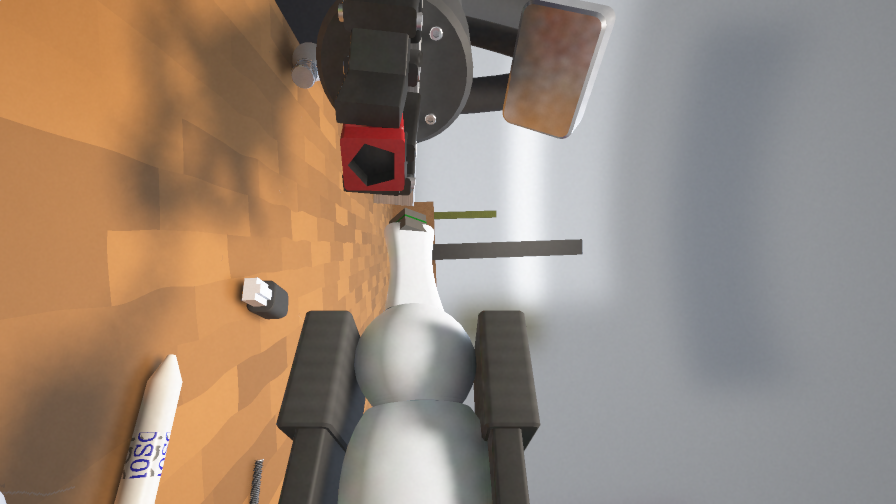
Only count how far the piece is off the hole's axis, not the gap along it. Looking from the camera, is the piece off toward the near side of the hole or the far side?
Far side
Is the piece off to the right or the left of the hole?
It's off to the right.
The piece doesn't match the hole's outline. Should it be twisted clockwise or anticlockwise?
anticlockwise
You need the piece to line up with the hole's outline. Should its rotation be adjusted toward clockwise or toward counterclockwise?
It should be adjusted toward counterclockwise.
